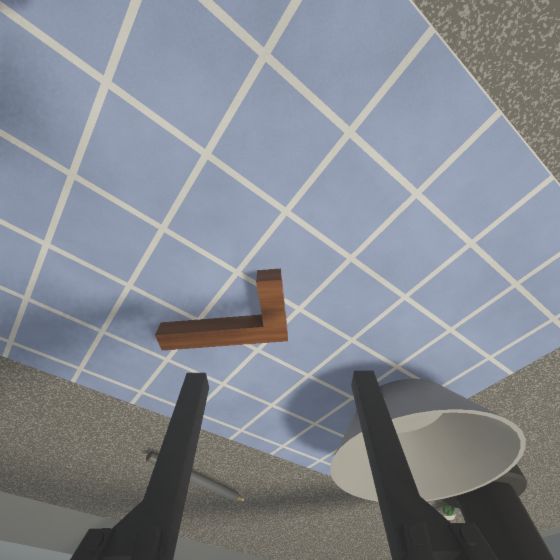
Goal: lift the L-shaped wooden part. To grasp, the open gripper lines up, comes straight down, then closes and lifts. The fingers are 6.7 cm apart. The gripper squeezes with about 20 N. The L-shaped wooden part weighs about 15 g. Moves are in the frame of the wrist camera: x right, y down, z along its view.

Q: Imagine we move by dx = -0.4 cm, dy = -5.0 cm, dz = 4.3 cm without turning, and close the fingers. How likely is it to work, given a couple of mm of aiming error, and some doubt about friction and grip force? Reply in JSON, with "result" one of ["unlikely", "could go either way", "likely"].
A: {"result": "could go either way"}
